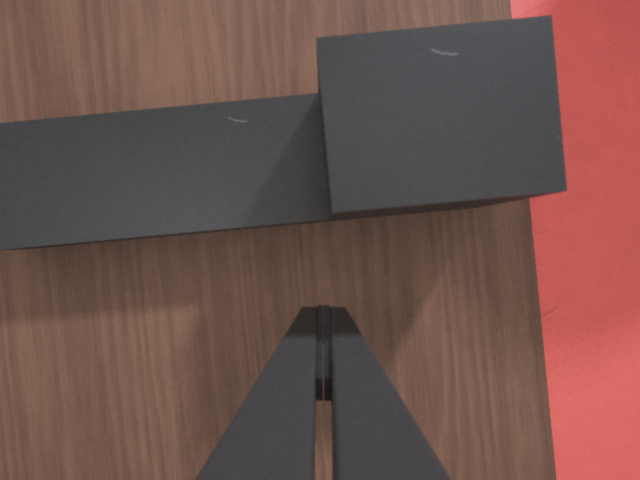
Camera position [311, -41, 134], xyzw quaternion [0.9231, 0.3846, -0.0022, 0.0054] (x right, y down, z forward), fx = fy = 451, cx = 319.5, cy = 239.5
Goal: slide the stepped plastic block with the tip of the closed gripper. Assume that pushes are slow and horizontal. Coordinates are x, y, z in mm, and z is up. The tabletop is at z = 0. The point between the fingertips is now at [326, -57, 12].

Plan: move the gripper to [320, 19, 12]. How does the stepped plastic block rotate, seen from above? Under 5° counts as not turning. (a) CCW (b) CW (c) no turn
a

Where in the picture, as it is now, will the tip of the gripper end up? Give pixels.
[506, 102]
